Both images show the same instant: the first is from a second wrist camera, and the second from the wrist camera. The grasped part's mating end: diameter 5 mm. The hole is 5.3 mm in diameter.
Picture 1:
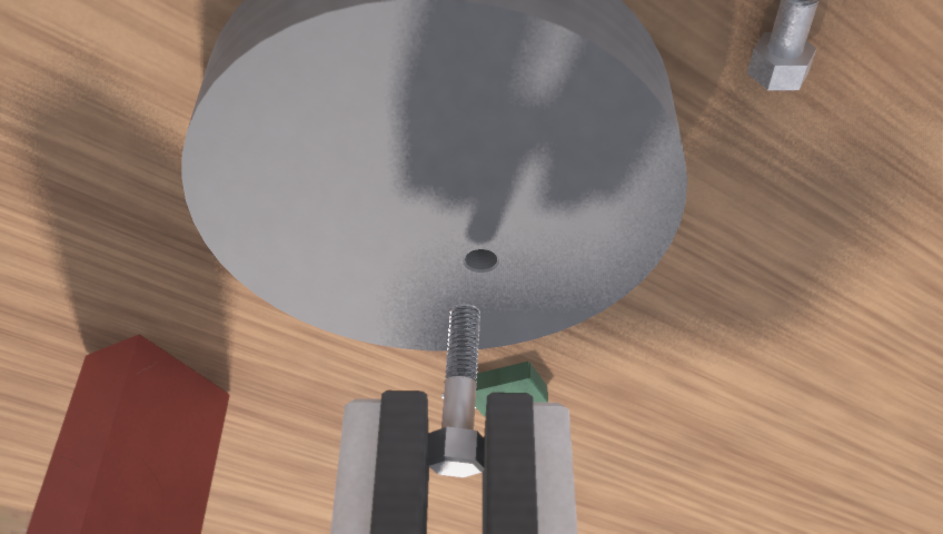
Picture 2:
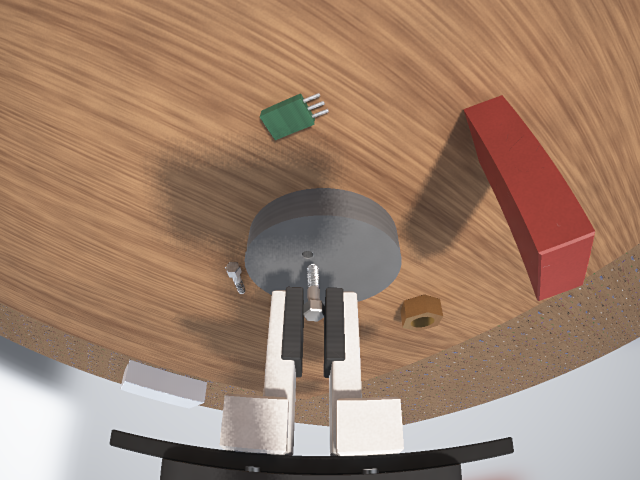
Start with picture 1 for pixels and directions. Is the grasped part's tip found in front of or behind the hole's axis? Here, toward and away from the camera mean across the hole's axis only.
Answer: behind
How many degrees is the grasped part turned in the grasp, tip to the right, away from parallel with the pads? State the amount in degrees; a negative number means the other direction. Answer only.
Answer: 3
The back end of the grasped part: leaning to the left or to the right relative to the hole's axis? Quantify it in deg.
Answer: left, 3 degrees
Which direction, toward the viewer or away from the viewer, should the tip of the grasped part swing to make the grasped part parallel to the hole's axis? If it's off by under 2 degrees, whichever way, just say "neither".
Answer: away
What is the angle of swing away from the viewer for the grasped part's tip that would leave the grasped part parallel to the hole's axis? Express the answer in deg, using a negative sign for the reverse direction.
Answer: 9
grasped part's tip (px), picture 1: [465, 310]
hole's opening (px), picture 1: [481, 261]
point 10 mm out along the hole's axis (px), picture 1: [481, 310]
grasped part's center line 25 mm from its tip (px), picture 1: [455, 462]
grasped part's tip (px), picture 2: [312, 267]
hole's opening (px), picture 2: [307, 255]
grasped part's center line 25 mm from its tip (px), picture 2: [314, 314]
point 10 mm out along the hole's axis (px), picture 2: [307, 273]
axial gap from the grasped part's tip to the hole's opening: 9 mm
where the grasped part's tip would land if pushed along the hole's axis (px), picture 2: [313, 252]
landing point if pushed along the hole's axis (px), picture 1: [466, 268]
